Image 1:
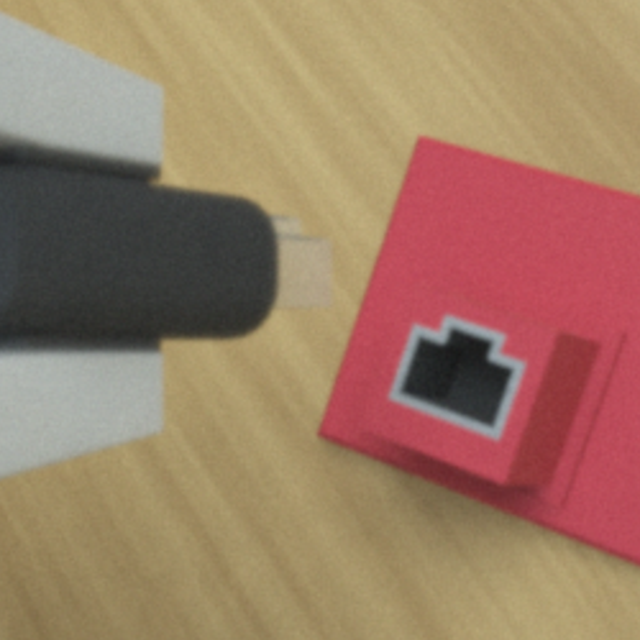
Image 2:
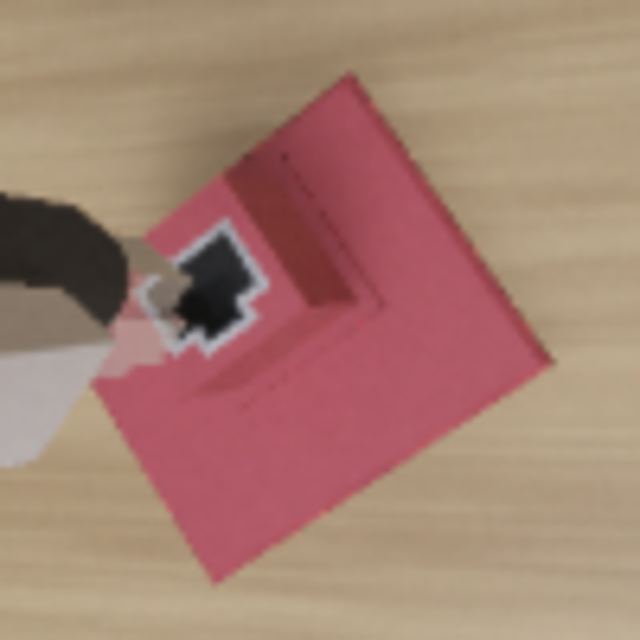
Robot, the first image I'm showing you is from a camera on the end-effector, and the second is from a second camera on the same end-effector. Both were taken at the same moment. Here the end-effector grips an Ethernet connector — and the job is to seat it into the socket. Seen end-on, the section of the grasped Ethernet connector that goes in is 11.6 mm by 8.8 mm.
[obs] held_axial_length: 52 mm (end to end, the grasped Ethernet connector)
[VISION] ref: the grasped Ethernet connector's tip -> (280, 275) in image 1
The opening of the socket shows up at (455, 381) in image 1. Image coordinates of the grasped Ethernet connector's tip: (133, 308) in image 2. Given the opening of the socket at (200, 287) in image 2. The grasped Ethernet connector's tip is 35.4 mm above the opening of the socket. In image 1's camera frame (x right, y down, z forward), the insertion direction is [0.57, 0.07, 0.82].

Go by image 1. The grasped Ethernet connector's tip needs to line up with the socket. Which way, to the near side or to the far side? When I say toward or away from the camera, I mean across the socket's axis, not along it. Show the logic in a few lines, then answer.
Image 1: leading end at (280, 275), socket at (455, 381)
Image 2: leading end at (133, 308), socket at (200, 287)
Let g be the gap along the axis, d the offset away from image 1's camera, and s the offset downward in image 1
s ≈ -7.3 mm
In image 1 it looks 18.5 mm out along the axis: 0.37 g + 0.93 d + 0.05 s = 18.5
In image 2 it looks 6.3 mm out along the axis: 0.42 g - 0.7 d + 0.58 s = 6.3
Solving: g = 35.4 mm, d = 6.2 mm
=> Near side
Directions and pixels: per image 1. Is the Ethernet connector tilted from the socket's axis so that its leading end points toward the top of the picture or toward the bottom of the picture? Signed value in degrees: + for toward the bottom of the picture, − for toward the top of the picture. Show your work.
Leading end at (280, 275)
30 mm back along its center line: (109, 261)
If it were straight, that would be at (118, 236)
The difference has a component of 26.9 px toward the bottom of the picture
At about 11.74 px/mm, that's 26.9 / 11.74 = 2.3 mm
Its back end leans asin(2.3 / 30) = 4° that way, so its leading end points toward the top of the picture
=> -4
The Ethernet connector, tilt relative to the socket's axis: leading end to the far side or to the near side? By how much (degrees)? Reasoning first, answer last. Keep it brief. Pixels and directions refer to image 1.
If it were straight, the Ethernet connector would be seen about 28° from end-on
It's seen about 29° from end-on
Its back end leans 29 - 28 = 1° to the far side, so its leading end points to the near side
=> 1 degree to the near side
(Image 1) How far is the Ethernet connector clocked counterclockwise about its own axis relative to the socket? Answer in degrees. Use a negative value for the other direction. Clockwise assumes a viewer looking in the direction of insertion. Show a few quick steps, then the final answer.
Across its leading end, its midline runs from (280, 319) to (280, 231)
Matched to the socket, that would run from (267, 317) to (292, 232)
So it's rolled about 19° counterclockwise
=> 19
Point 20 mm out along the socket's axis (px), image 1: (384, 369)
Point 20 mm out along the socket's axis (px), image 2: (118, 291)
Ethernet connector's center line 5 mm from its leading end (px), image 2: (107, 306)
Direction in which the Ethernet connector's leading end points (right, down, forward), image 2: [0.59, 0.00, 0.81]
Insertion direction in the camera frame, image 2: [0.56, -0.07, 0.83]
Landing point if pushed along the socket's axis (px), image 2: (279, 299)
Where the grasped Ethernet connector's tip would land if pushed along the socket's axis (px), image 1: (419, 309)
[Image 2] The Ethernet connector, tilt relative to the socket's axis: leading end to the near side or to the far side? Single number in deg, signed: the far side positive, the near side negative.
-2
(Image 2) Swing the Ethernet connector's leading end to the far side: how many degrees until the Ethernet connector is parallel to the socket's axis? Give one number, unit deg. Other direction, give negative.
2
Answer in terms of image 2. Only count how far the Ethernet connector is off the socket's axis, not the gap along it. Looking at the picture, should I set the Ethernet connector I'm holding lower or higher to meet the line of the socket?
higher
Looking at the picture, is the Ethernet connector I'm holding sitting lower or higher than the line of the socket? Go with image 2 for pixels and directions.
lower
